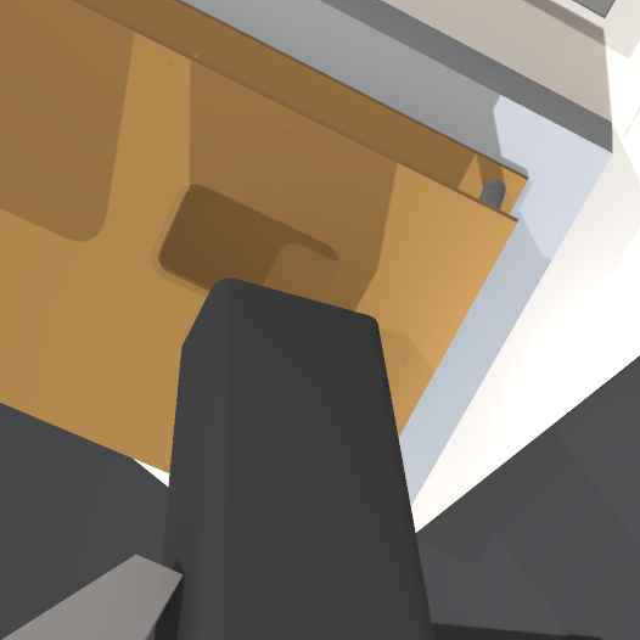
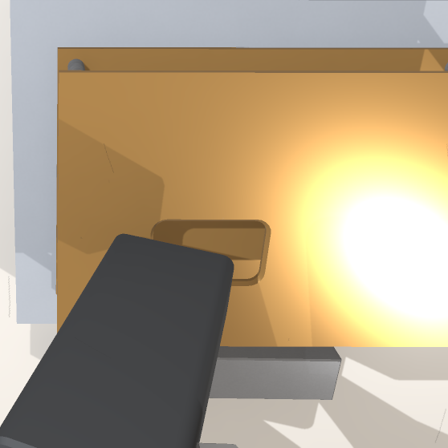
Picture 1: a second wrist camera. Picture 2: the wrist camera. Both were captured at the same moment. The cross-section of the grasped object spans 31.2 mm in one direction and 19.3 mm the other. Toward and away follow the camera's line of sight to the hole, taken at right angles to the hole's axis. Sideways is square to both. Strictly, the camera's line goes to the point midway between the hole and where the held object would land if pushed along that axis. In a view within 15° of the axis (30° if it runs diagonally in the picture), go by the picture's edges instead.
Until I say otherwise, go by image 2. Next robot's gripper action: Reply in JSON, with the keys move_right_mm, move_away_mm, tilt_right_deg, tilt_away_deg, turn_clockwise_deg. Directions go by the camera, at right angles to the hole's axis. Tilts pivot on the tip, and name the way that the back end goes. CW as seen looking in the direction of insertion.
{"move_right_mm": 11.9, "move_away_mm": 7.4, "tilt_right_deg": 19, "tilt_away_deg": 10, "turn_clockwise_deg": -2}
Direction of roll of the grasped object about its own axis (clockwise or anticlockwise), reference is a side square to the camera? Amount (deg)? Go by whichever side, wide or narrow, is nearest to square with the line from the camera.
Anticlockwise, 12 degrees
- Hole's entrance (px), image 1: [245, 261]
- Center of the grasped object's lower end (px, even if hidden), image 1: [283, 335]
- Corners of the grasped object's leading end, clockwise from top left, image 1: [221, 276], [377, 319], [337, 388], [182, 352]
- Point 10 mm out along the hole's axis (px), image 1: [226, 283]
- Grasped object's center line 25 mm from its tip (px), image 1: [287, 429]
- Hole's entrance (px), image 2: [208, 253]
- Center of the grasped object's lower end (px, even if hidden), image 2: [170, 274]
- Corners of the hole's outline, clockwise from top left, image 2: [155, 222], [268, 222], [260, 283], [150, 282]
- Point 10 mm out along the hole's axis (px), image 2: [217, 273]
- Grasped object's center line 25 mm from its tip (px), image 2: [148, 329]
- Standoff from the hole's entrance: 14.4 mm
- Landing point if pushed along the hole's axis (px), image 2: [160, 246]
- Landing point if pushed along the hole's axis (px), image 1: [306, 301]
